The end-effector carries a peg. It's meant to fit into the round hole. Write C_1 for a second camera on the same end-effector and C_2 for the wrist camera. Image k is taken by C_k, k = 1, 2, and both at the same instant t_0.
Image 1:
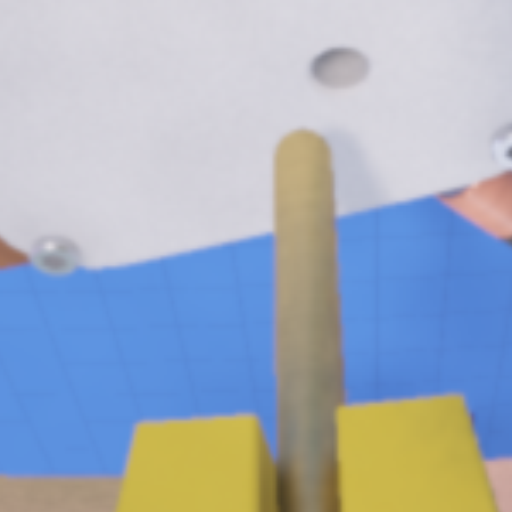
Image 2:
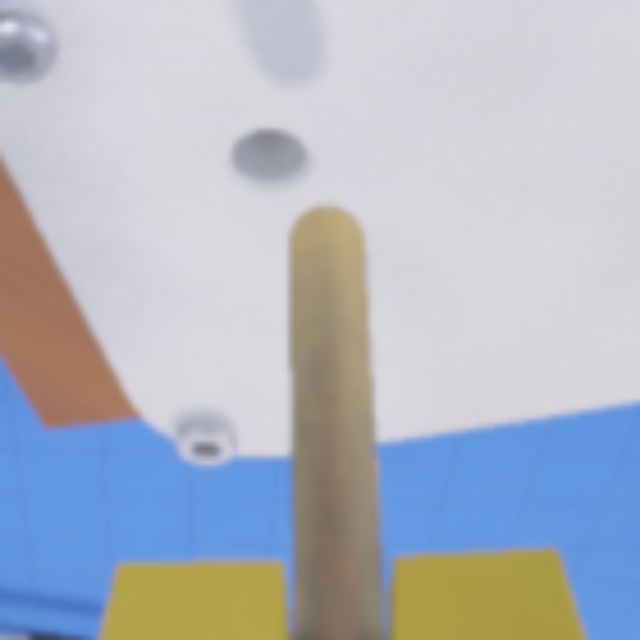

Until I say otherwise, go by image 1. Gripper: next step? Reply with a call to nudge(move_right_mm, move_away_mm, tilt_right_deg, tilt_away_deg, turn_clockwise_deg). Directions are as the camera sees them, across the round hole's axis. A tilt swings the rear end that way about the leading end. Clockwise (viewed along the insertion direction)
nudge(4.2, -1.8, 0, 0, 0)
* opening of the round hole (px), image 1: (341, 72)
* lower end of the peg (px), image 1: (302, 136)
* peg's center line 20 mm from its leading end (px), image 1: (307, 303)
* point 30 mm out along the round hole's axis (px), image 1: (357, 318)
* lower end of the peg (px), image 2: (325, 214)
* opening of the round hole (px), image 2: (268, 161)
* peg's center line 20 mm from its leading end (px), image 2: (333, 437)
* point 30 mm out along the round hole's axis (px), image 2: (269, 488)
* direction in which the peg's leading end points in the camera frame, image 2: [-0.02, -0.68, 0.73]
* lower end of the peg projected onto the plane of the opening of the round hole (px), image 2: (323, 147)
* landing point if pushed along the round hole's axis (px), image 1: (300, 86)
